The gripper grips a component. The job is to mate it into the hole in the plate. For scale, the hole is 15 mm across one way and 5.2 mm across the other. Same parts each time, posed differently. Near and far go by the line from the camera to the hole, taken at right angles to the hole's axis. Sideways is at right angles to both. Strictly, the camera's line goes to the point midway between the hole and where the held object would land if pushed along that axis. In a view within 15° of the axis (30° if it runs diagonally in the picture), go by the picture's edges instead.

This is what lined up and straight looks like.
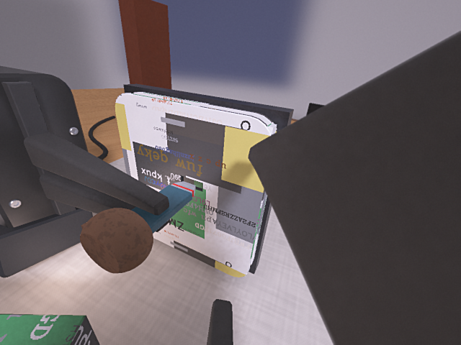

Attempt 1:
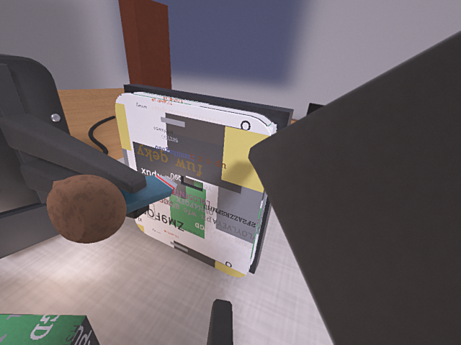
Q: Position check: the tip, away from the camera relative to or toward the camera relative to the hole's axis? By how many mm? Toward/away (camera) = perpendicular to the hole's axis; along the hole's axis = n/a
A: Away, 7.2 mm
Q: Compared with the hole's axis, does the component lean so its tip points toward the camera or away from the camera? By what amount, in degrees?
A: Away, 11 deg
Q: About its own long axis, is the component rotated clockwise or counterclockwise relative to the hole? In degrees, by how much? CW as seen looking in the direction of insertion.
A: Clockwise, 16 deg
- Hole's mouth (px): [191, 183]
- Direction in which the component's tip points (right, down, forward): [0.38, -0.16, 0.91]

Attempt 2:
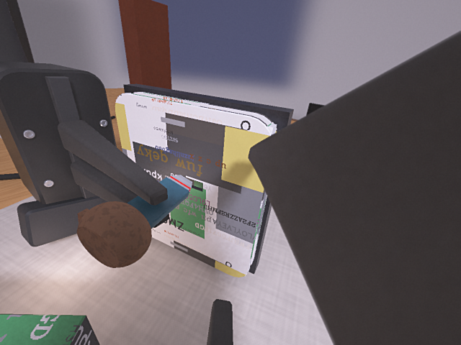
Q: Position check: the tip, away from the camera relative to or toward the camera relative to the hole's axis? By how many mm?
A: Away, 0.2 mm
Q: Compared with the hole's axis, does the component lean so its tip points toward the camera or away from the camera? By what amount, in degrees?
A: Away, 1 deg
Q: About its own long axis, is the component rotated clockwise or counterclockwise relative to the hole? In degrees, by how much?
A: Clockwise, 16 deg
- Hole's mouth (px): [191, 183]
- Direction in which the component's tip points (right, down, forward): [0.39, -0.41, 0.82]

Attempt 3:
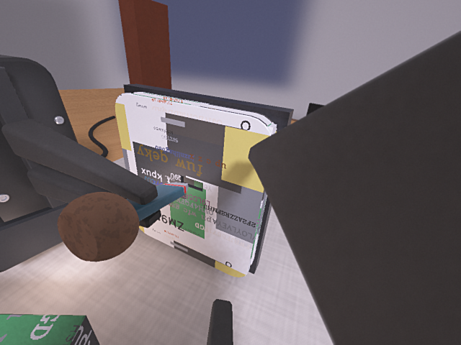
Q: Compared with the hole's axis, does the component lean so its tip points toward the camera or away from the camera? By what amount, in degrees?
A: Away, 7 deg
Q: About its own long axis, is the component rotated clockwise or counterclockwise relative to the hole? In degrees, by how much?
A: Counterclockwise, 12 deg
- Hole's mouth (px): [191, 183]
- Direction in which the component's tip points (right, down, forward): [0.40, -0.25, 0.88]

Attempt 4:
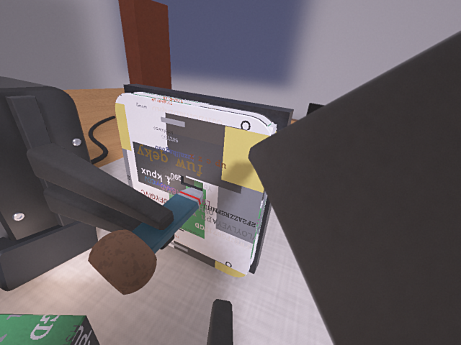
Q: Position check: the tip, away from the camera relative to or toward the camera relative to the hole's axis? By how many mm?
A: Toward, 4.4 mm
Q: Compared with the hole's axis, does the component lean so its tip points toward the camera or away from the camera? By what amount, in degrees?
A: Toward, 13 deg
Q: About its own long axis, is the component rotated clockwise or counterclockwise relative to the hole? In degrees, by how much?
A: Counterclockwise, 5 deg
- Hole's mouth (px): [191, 183]
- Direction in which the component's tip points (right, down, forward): [0.52, -0.54, 0.66]

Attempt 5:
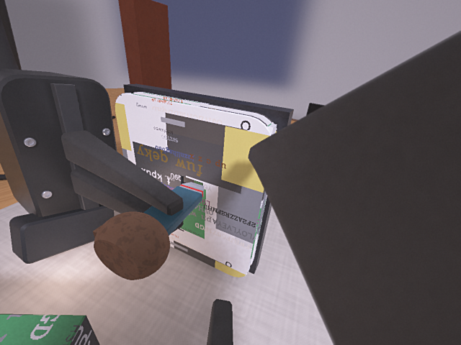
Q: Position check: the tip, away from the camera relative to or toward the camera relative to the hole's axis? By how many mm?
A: Toward, 4.7 mm
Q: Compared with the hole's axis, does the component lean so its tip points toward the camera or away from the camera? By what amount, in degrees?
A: Away, 2 deg
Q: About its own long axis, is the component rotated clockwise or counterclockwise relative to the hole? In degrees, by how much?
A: 0 deg
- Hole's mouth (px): [191, 183]
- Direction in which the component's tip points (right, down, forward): [0.37, -0.41, 0.84]

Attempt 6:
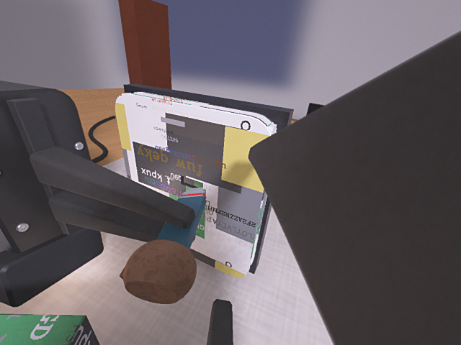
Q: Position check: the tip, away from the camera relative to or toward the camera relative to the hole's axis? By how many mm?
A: Toward, 3.8 mm
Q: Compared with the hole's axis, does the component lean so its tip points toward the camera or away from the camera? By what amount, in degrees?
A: Away, 4 deg
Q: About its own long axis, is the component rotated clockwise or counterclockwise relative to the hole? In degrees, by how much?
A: Counterclockwise, 17 deg
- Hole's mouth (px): [191, 183]
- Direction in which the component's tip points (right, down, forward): [0.16, -0.60, 0.79]
